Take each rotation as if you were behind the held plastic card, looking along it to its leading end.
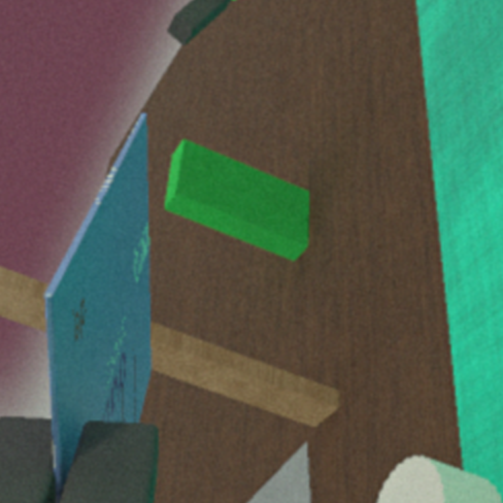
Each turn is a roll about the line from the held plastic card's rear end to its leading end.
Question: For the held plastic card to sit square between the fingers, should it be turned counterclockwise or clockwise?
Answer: clockwise
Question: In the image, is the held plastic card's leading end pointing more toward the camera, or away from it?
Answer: away
